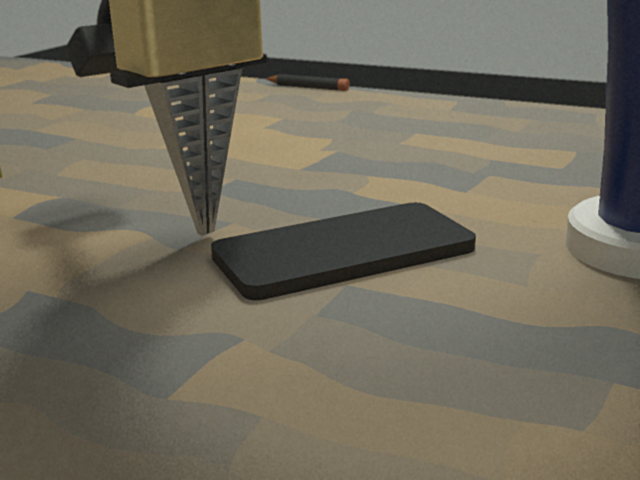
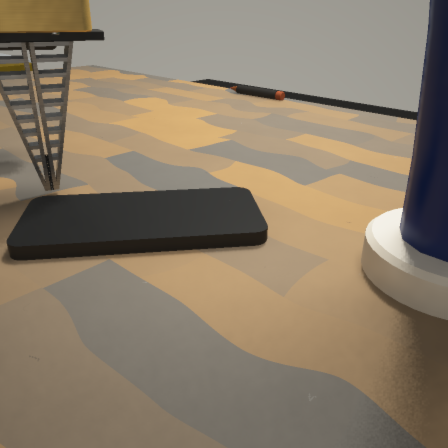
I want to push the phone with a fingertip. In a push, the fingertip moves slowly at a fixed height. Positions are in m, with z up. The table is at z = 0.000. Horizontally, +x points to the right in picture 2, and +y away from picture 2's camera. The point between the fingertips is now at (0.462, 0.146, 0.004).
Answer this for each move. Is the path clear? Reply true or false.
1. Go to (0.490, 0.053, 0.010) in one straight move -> false
